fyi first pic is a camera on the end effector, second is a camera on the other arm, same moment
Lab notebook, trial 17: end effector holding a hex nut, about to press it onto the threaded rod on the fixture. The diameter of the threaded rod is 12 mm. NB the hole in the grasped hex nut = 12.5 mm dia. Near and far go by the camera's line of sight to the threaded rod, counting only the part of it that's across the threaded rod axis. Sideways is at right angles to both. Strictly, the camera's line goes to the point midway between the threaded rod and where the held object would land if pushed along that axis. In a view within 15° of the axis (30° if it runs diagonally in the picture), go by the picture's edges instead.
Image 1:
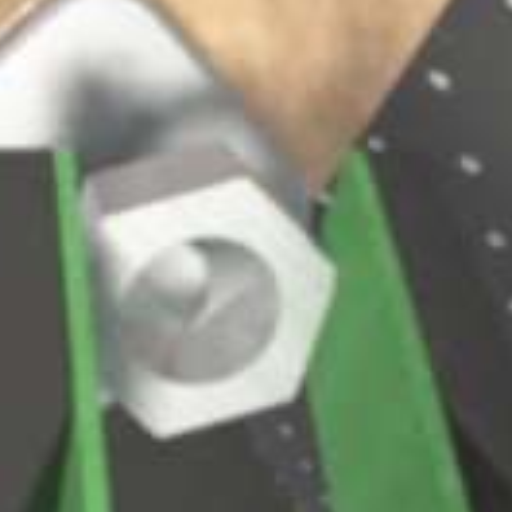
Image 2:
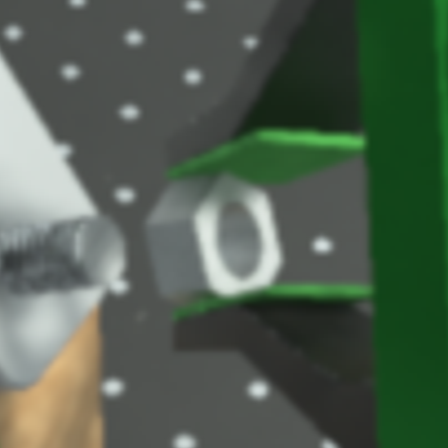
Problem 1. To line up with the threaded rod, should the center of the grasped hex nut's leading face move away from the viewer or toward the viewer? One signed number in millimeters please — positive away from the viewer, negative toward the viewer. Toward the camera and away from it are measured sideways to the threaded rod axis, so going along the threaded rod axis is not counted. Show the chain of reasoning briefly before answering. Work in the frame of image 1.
Image 1: leading end at (179,261), threaded rod at (149,289)
Image 2: leading end at (187,248), threaded rod at (102,250)
Let g be the gap along the axis, d the offset away from image 1's camera, and s the offset to the right in image 1
s ≈ 3.4 mm
In image 1 it looks -1.2 mm out along the axis: 0.43 g + 0.9 d - 0.03 s = -1.2
In image 2 it looks 13.3 mm out along the axis: 0.76 g - 0.63 d + 0.16 s = 13.3
Solving: g = 11.3 mm, d = -6.6 mm
Answer: 6.6
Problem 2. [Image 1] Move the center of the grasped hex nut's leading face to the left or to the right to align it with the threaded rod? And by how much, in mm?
left, 3.4 mm
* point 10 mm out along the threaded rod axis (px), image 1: (167,336)
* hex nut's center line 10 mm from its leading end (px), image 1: (201,311)
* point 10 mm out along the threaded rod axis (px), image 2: (151,243)
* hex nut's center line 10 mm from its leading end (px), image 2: (238,240)
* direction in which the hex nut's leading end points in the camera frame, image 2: [-0.84, 0.09, 0.53]
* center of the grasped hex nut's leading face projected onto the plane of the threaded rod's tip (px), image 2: (133,255)
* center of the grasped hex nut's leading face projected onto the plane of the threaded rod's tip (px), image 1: (157,214)
